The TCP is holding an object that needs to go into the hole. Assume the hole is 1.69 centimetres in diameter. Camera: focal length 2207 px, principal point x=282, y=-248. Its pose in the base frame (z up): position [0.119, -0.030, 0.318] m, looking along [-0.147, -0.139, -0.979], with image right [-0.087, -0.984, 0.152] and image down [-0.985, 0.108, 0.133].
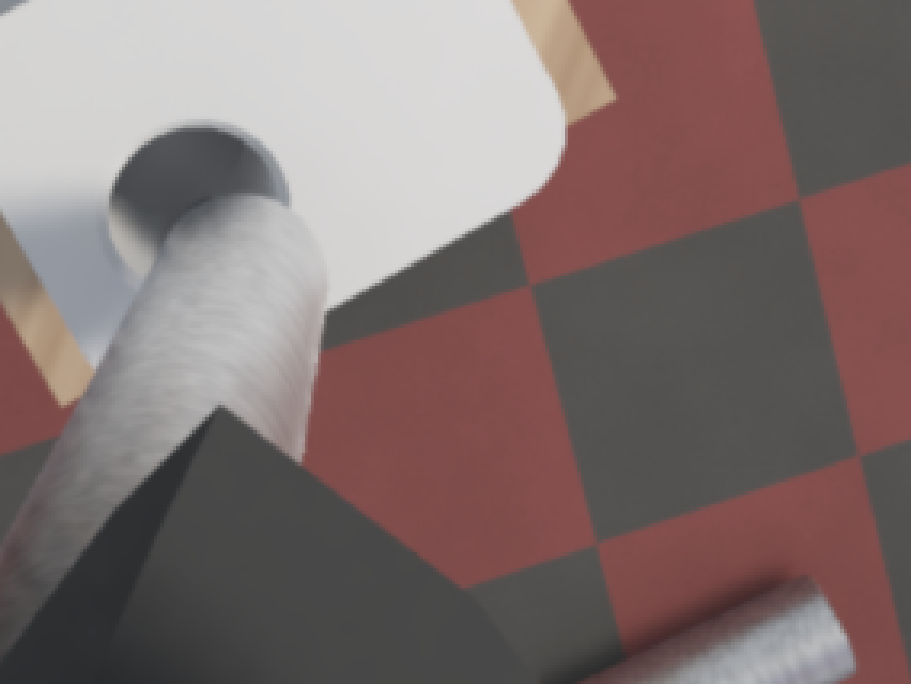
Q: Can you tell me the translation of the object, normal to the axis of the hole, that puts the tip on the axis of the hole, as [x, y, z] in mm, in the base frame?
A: [2.9, 2.9, 0.0]
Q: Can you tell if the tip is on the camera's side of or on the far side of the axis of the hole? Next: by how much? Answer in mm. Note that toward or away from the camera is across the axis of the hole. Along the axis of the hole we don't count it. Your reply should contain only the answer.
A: Far side, 3.5 mm
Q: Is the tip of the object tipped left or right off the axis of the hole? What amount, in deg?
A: Right, 9°
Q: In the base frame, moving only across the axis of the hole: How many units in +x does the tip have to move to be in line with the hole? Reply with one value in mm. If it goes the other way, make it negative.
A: 2.9
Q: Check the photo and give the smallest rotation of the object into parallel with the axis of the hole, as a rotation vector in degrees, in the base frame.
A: [11, -10, 0]
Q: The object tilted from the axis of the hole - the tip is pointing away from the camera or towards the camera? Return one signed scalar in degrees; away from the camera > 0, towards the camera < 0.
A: 12
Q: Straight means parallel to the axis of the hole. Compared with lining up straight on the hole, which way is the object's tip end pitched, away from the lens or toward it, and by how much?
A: Away from the lens, 12°
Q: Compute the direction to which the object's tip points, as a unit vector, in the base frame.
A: [-0.17, -0.19, -0.97]
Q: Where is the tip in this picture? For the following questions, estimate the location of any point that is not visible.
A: x=242, y=280
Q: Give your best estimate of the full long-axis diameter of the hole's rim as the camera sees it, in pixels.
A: 173 px
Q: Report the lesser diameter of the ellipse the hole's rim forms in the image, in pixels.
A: 162 px
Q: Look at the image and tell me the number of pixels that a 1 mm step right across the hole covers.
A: 10.3
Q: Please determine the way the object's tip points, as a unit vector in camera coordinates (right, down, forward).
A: [0.06, 0.01, 1.00]
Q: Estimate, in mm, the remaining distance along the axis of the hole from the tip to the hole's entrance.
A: 11.5 mm
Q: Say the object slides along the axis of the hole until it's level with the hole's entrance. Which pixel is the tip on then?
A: x=226, y=237
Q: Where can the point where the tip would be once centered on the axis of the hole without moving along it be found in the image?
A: x=208, y=254
